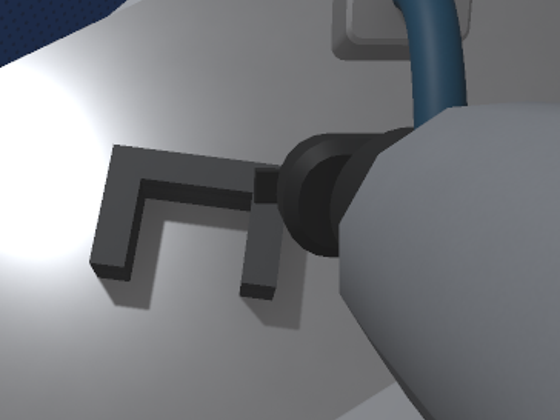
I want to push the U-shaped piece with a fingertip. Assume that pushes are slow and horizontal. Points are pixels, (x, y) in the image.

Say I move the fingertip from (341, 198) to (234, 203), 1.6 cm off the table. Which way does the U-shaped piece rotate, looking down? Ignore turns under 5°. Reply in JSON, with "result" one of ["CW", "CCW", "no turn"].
{"result": "no turn"}
